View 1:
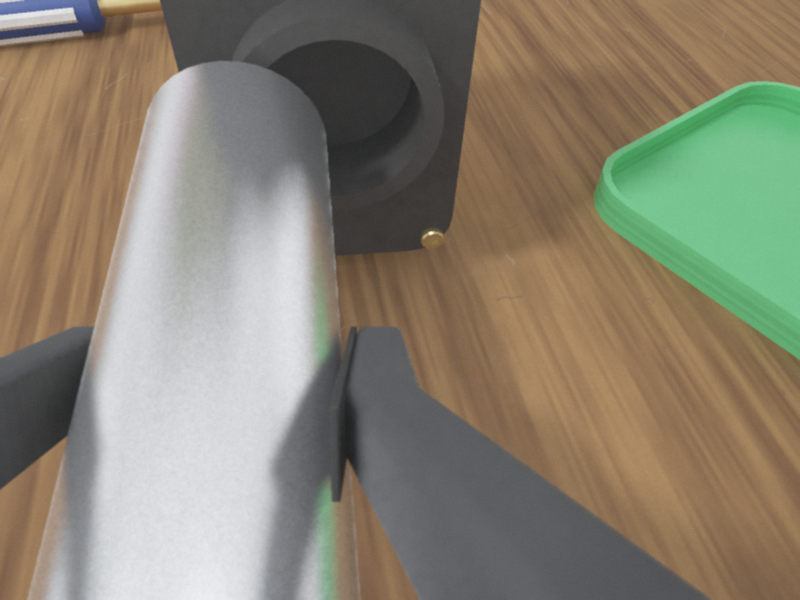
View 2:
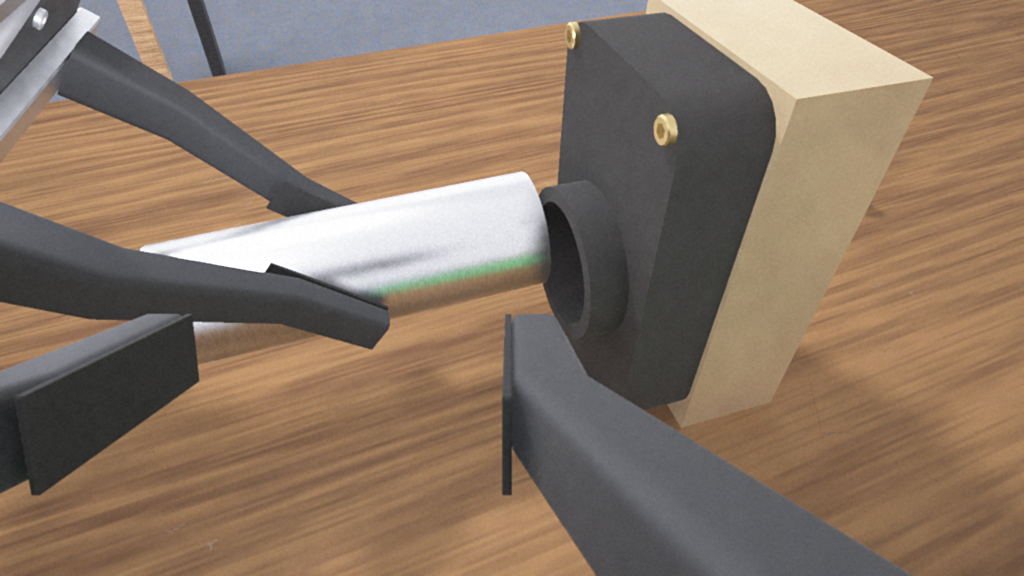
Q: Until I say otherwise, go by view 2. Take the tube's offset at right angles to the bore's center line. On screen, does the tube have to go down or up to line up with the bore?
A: Down

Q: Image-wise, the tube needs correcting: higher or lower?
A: Lower

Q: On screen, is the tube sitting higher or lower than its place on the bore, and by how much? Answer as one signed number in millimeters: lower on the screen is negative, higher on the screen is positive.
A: +13 mm

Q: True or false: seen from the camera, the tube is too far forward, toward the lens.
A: False

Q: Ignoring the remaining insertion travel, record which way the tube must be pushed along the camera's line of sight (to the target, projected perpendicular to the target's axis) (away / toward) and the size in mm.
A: Toward, 17 mm
